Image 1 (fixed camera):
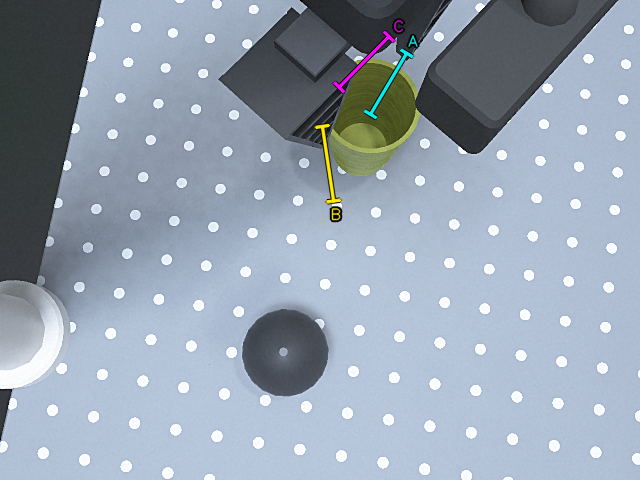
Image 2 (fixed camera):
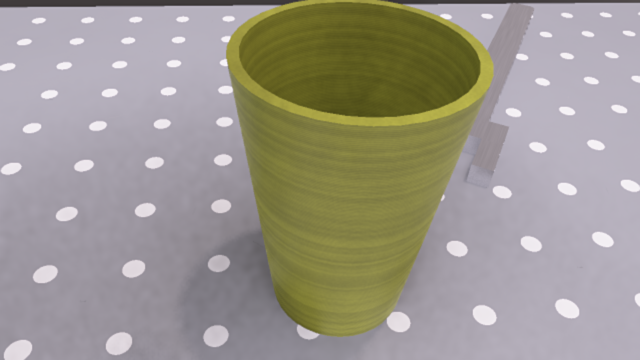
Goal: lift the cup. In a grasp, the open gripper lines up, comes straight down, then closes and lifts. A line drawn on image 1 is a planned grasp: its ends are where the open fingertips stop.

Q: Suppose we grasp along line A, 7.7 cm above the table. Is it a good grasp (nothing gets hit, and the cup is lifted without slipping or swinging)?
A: Yes
